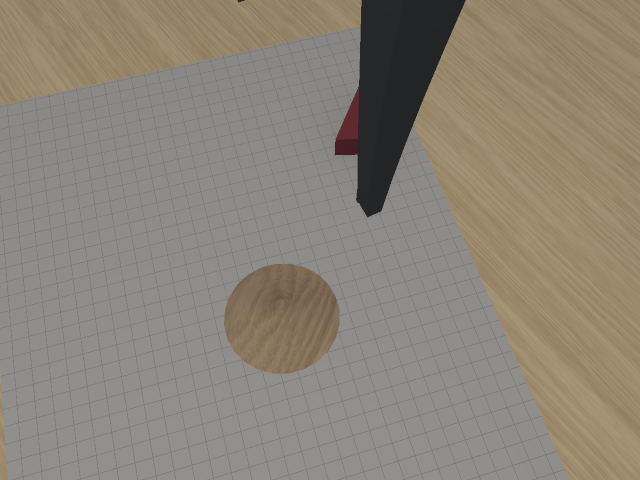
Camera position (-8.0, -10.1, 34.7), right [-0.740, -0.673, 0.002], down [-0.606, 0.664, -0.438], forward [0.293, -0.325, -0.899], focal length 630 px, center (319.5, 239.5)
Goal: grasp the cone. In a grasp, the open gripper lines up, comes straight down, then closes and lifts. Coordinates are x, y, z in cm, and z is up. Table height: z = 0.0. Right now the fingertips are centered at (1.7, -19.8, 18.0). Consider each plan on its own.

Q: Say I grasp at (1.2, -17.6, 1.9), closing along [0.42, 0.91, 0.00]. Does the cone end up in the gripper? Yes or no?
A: No

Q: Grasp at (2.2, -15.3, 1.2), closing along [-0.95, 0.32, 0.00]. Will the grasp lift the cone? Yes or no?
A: No

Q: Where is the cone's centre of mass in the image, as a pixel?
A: (281, 313)
